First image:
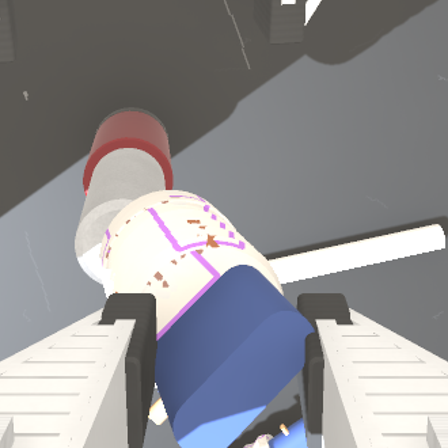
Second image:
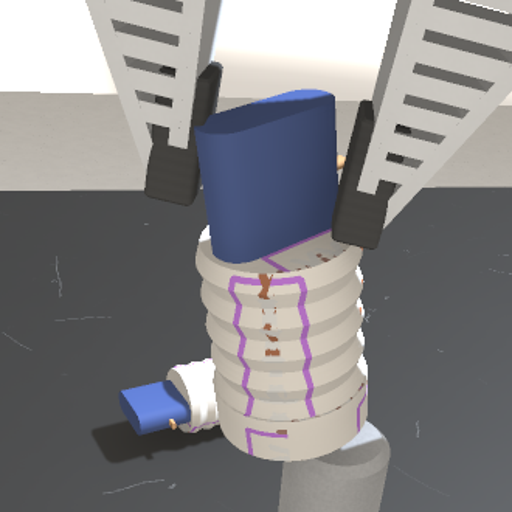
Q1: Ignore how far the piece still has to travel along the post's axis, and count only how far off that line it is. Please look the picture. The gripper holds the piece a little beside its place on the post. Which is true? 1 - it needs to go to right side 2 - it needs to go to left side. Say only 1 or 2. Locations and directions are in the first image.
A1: 2

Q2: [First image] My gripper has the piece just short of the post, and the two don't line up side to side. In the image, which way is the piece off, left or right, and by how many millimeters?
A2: Right, 10.7 mm

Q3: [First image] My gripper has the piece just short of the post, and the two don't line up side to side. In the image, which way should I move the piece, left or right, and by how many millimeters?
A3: Left, 10.7 mm

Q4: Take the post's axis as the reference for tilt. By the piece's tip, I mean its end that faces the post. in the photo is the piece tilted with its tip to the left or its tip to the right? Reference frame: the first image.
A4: left

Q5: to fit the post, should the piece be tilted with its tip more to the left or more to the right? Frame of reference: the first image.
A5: right

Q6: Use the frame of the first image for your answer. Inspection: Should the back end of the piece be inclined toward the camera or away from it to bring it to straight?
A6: The back end should be inclined 5.0° away from the camera.
